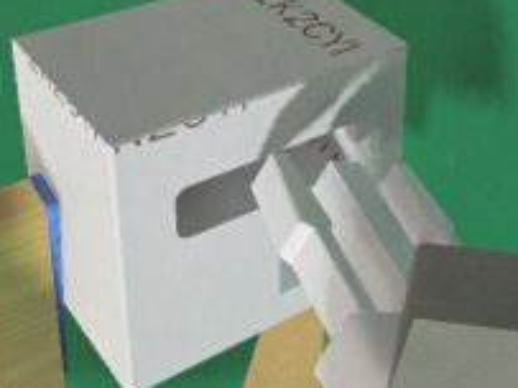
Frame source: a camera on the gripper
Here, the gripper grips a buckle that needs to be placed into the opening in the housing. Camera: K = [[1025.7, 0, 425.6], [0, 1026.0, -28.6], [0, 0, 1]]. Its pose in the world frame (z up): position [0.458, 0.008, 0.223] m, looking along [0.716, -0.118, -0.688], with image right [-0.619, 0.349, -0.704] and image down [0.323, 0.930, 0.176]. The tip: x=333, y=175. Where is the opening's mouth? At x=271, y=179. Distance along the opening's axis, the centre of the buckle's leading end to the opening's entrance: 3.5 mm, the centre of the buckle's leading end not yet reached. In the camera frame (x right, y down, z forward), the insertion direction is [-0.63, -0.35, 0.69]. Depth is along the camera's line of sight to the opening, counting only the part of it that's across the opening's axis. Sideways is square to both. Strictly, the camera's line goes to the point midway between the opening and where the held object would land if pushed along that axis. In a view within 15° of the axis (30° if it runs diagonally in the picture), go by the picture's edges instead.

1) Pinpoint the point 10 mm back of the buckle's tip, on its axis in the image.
x=373, y=242
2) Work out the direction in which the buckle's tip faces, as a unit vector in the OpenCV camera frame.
[-0.48, -0.56, 0.68]
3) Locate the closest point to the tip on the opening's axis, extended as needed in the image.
x=288, y=195
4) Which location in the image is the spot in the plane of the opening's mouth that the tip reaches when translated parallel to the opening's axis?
x=315, y=160
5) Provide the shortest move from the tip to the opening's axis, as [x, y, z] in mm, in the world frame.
[0.8, 0.2, 5.7]
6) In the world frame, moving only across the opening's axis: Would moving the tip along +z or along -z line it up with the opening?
+z
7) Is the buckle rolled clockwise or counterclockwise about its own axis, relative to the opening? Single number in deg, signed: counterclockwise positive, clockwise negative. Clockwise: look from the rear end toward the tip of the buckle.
-24
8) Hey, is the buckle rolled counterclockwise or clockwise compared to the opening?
Clockwise
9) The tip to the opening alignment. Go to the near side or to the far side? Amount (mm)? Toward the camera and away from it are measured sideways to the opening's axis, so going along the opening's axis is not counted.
Near side, 3 mm
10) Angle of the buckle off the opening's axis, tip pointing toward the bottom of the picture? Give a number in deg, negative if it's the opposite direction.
-14
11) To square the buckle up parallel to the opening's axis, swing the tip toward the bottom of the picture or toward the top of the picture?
Down
